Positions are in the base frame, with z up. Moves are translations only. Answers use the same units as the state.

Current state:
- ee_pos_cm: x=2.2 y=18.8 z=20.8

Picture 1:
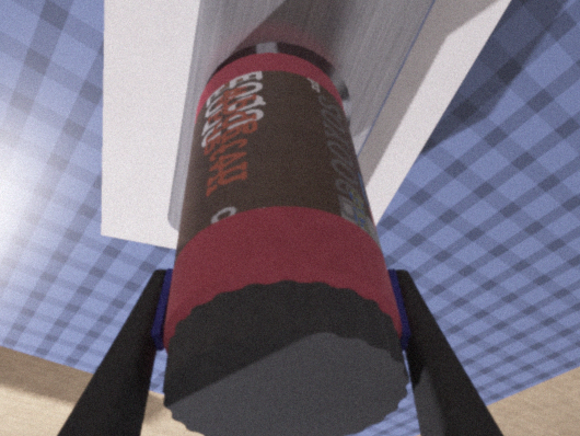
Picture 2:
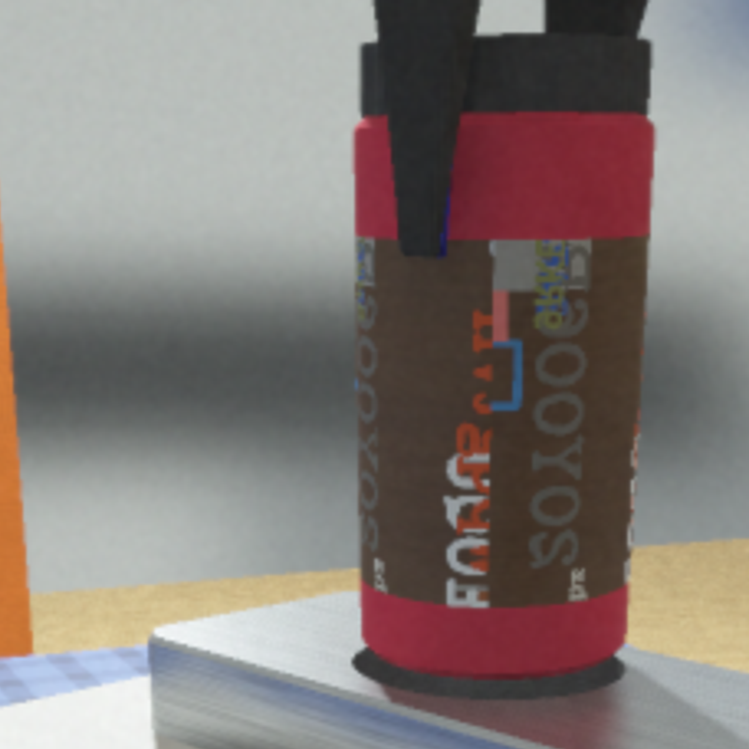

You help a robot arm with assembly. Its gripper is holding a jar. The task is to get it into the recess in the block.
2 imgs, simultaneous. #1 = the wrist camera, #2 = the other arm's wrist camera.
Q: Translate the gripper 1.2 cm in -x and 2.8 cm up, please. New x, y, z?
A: x=1.0 y=18.8 z=23.6
